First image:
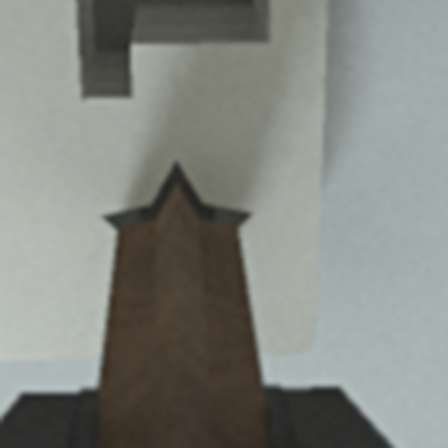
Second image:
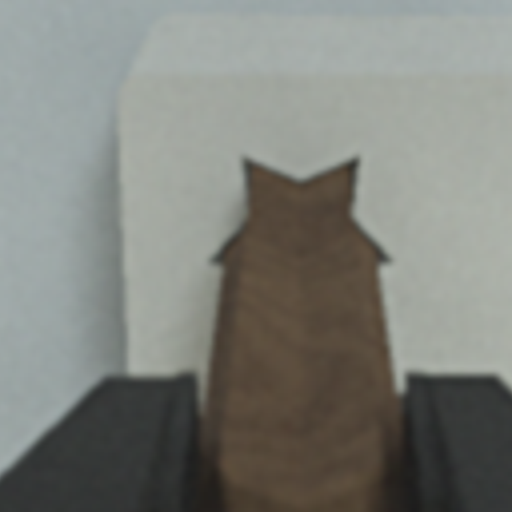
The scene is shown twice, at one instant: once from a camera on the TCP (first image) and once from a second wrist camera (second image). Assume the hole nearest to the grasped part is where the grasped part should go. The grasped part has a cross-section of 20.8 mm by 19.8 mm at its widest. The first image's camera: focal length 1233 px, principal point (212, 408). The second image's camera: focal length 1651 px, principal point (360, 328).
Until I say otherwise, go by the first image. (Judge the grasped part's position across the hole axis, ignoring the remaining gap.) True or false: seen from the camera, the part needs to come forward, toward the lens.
True
